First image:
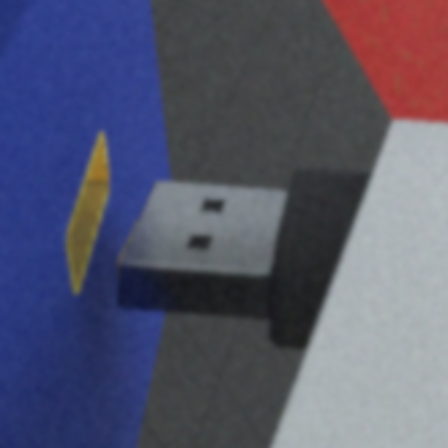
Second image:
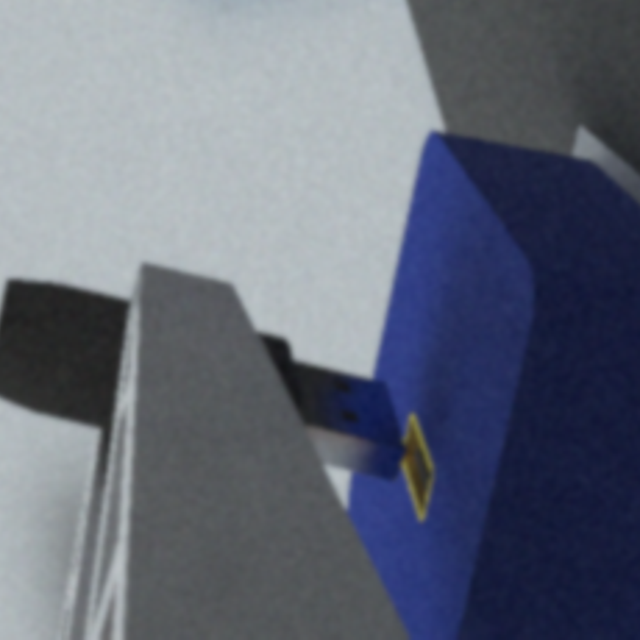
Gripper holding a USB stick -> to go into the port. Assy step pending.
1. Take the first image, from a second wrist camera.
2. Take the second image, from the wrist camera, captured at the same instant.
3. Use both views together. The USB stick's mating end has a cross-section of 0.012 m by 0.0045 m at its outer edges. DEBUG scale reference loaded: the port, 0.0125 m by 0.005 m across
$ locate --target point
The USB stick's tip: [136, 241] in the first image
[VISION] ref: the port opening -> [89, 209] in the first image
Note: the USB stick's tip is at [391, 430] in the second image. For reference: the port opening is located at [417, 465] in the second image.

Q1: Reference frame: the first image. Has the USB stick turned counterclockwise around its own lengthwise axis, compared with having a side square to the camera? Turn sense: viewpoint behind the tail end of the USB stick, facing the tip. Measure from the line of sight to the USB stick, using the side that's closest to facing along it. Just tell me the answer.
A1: Yes
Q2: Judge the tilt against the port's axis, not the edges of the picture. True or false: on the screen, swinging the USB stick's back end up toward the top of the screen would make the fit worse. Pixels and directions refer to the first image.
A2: False
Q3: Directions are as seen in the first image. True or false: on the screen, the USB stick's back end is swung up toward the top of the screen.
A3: False
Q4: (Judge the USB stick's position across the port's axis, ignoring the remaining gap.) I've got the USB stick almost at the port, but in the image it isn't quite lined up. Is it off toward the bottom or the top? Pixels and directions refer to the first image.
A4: bottom
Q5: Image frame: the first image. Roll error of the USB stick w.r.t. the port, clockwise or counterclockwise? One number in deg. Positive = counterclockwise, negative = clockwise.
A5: -8
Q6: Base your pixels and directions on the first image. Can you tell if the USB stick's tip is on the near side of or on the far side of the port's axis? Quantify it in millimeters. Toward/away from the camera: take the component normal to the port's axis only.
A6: 2 mm to the far side
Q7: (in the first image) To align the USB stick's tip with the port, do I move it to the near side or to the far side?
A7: Near side
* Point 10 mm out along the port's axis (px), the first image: [214, 206]
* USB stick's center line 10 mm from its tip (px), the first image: [258, 250]
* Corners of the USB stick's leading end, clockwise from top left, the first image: [154, 179], [154, 224], [116, 310], [116, 261]
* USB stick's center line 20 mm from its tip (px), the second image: [212, 386]
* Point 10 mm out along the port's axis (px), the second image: [325, 444]
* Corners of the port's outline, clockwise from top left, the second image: [412, 417], [432, 474], [422, 517], [403, 456]
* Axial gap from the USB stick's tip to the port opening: 3 mm
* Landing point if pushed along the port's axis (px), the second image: [423, 437]
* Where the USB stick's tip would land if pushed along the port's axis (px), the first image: [93, 242]
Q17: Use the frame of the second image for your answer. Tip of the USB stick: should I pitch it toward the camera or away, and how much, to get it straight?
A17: Toward, 6°
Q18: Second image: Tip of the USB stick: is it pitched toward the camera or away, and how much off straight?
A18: Away, 6°
